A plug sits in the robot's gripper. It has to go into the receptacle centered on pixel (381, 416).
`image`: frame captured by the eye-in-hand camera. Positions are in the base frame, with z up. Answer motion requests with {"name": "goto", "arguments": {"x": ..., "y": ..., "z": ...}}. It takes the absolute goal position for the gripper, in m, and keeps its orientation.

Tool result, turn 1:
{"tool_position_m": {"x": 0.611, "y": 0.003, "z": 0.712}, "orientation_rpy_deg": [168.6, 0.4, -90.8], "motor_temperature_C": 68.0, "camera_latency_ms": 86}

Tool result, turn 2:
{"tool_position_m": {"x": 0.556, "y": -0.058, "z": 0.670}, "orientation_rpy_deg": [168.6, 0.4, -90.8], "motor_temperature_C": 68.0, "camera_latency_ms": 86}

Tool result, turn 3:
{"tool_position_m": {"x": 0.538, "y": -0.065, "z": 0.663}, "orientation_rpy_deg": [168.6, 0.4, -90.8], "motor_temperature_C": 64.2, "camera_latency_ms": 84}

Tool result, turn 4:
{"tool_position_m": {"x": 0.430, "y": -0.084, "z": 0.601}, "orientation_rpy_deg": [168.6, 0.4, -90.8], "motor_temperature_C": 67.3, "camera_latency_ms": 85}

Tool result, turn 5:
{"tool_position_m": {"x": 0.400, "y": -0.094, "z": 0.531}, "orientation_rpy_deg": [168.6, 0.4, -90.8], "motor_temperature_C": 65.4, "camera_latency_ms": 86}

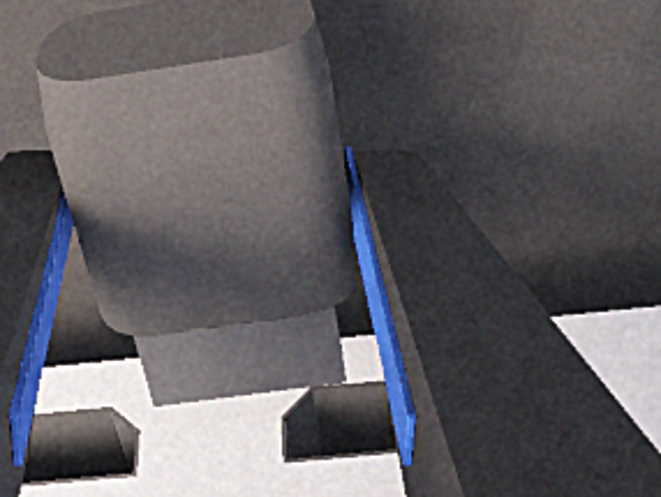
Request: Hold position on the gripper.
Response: {"name": "goto", "arguments": {"x": 0.400, "y": -0.094, "z": 0.531}}
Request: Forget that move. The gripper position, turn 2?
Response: {"x": 0.556, "y": -0.058, "z": 0.670}
